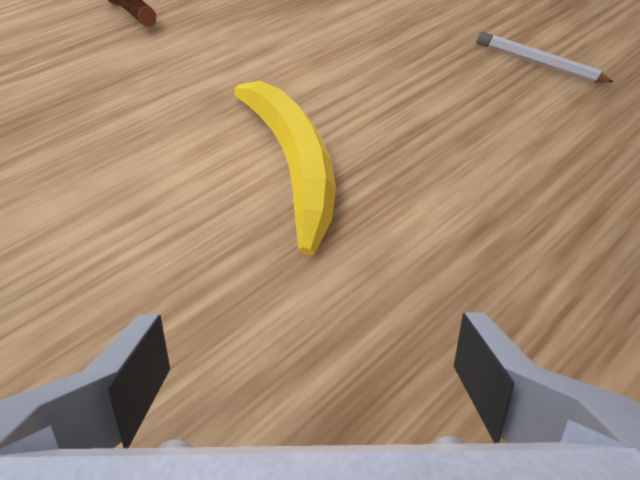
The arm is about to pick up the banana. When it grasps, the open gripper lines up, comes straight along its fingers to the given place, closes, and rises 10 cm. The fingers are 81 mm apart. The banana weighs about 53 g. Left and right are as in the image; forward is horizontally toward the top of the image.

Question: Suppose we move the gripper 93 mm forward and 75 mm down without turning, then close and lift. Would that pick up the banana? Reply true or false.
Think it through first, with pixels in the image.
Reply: Open fingertips: [244, 210] and [382, 210]
Their height above the table: 11 mm
Way in: clear.
The fingers overlap it by 13 mm from their tips.
Width at the pads: 21 mm
Once gripped, the pads press on it about 5° from head-on.
Weight: about 53 g
Center of mass: [293, 145]
The pads can hold that.
Answer: true
